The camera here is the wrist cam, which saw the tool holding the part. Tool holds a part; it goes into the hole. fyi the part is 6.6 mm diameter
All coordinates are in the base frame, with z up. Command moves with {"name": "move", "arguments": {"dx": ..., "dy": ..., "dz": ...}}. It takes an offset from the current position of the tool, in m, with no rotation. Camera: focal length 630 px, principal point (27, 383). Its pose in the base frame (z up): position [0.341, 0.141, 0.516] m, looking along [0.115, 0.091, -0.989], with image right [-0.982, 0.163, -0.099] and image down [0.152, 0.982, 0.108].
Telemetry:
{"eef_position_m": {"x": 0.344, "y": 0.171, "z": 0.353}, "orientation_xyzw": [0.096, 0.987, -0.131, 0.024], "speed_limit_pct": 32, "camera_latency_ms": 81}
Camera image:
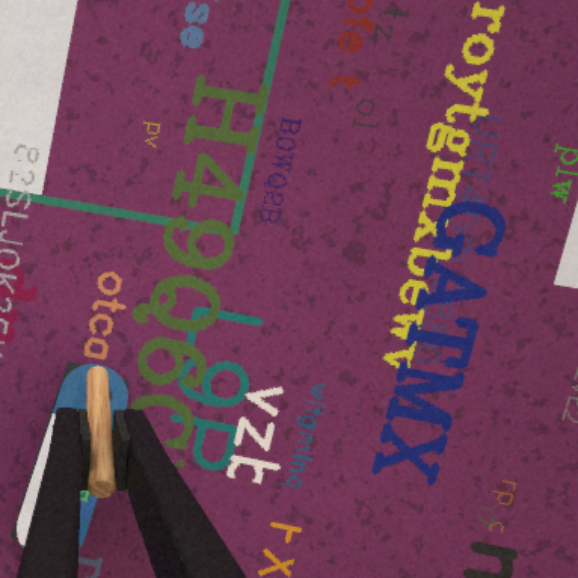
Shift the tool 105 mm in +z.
{"name": "move", "arguments": {"dx": 0.000, "dy": 0.000, "dz": 0.105}}
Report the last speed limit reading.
32%
